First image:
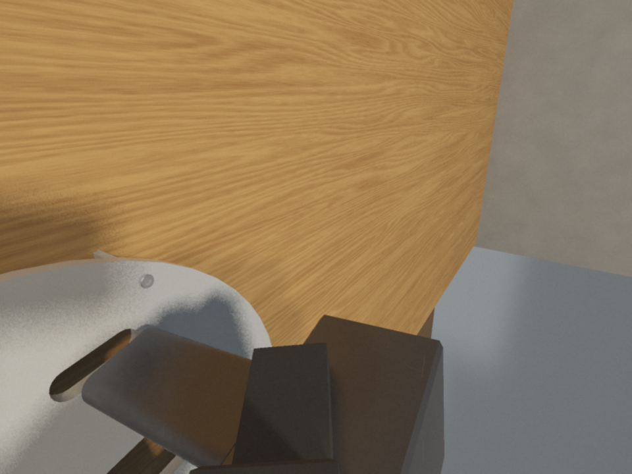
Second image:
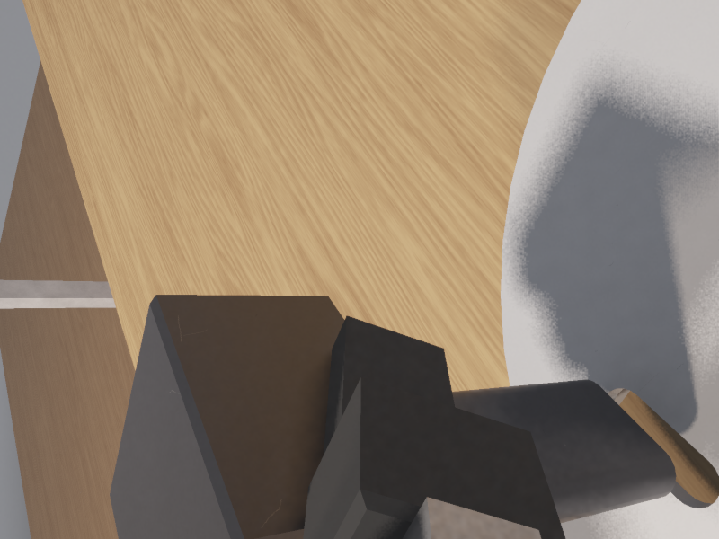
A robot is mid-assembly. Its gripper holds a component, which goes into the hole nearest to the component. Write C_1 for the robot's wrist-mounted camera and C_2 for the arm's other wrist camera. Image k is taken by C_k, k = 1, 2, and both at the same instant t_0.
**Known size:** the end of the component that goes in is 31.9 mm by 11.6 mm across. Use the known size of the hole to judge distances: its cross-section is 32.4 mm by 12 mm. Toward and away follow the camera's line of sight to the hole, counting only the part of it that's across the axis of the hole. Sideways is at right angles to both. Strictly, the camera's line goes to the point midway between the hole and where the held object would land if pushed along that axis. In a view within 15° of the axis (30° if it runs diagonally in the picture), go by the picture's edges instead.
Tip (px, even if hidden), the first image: (123, 362)
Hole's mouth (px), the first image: (98, 363)
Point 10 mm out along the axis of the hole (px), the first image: (113, 374)
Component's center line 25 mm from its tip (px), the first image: (170, 383)
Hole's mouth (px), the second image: (656, 445)
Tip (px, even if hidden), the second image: (621, 434)
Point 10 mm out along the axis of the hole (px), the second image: (633, 451)
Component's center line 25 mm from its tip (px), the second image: (544, 447)
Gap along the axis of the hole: 0.0083 m
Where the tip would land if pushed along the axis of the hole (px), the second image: (640, 430)
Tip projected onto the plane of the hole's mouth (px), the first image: (111, 353)
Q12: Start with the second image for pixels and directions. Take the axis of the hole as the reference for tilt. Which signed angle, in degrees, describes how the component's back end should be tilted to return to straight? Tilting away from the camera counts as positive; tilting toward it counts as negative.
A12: -6°
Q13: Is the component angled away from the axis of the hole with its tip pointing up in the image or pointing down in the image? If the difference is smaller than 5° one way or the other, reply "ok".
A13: ok
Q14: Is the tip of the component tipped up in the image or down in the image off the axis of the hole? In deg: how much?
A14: 3° down
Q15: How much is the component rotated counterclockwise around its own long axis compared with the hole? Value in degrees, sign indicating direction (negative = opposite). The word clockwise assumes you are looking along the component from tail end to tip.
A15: +2
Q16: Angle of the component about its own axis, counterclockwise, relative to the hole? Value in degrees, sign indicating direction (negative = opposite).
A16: +2
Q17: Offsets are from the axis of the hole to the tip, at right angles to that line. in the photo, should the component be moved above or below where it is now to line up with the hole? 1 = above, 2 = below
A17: 2
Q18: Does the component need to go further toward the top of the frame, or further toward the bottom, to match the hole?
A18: Further toward the bottom
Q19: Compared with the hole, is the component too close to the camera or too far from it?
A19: Too far
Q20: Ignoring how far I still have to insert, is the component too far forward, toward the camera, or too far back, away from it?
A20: It's too far back.
